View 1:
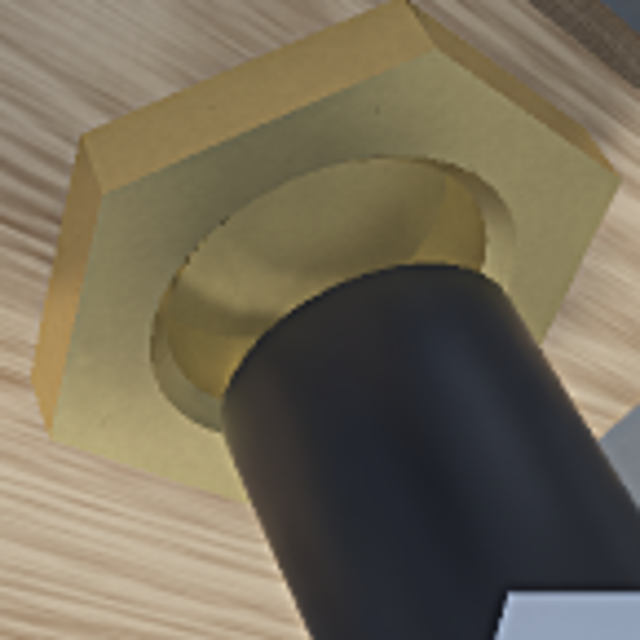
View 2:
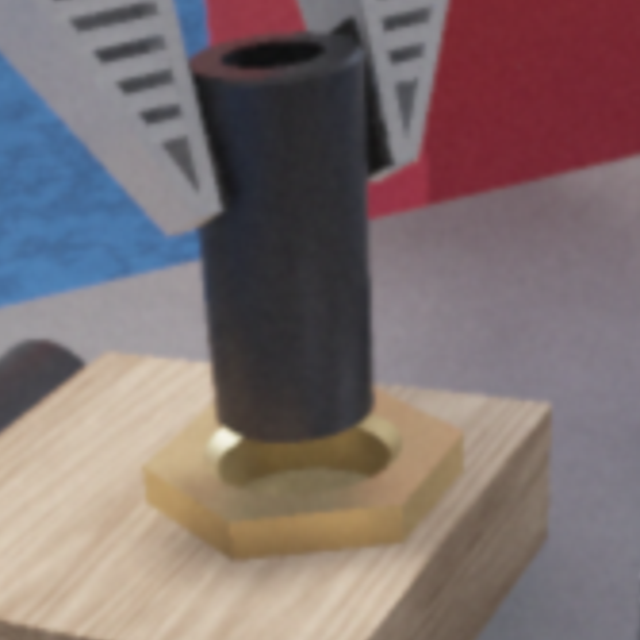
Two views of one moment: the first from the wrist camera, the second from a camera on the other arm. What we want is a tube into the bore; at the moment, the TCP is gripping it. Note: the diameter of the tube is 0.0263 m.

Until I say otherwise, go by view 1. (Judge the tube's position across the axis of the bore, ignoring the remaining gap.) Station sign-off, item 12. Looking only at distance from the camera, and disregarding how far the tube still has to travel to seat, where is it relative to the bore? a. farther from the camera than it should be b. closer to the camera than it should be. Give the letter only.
a

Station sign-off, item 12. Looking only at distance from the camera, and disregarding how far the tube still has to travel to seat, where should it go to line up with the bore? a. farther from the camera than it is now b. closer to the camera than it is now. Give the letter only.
b
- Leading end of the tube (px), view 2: (294, 407)
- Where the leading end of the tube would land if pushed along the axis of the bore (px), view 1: (339, 315)
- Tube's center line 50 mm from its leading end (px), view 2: (274, 89)
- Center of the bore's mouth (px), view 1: (338, 308)
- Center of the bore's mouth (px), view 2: (302, 448)
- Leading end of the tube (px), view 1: (372, 380)
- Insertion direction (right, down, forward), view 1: [-0.46, -0.66, 0.60]
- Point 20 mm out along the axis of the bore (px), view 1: (432, 489)
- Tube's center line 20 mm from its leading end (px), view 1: (473, 573)
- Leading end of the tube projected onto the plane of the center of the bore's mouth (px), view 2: (297, 450)
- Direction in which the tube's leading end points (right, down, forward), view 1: [-0.46, -0.66, 0.60]
